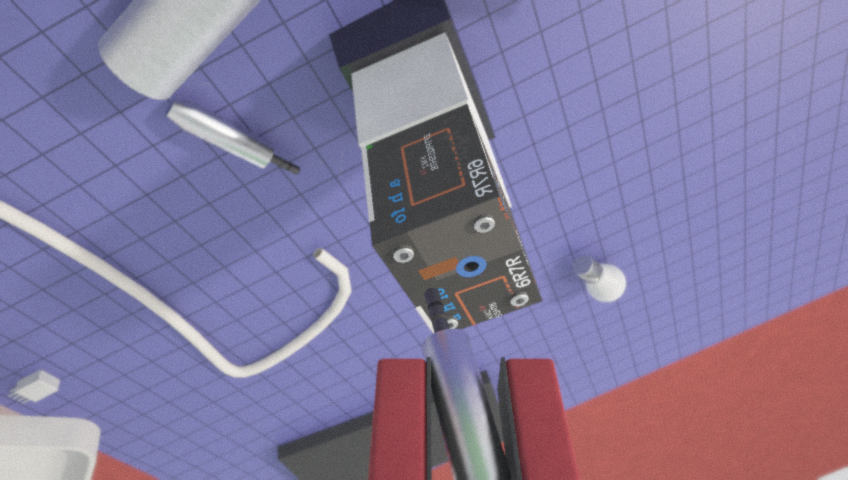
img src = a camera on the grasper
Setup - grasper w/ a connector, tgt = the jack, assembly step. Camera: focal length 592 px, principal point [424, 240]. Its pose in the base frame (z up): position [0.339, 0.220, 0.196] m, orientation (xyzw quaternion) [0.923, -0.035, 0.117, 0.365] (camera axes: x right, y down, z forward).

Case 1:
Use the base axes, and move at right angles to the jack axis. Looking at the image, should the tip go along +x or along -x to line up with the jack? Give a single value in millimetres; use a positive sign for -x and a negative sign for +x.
-11
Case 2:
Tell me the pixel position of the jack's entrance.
[471, 266]
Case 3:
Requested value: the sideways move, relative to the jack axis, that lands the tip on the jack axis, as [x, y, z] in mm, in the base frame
[11.2, -2.2, 1.1]
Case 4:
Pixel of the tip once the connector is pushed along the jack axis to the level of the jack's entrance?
[426, 264]
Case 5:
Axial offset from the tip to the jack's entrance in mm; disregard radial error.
8 mm
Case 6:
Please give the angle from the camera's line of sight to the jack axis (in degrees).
50
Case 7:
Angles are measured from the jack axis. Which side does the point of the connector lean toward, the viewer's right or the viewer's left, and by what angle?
The viewer's left, 4°
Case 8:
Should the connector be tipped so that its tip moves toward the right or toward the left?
Its tip should move toward the right.
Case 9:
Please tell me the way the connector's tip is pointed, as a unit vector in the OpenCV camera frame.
[-0.21, -0.74, 0.64]
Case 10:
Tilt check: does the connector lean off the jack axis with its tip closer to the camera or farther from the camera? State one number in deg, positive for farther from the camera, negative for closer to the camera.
-4
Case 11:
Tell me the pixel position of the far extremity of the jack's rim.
[472, 271]
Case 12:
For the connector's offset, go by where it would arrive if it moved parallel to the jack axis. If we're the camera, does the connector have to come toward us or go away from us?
away from us
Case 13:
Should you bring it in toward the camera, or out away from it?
Out away from it
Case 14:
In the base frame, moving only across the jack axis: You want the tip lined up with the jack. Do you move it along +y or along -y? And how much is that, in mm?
2 mm -y
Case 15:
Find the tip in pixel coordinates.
[431, 291]
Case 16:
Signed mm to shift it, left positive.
-11 mm
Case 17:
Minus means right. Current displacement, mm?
11 mm
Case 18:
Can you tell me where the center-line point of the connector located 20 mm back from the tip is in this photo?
[451, 366]
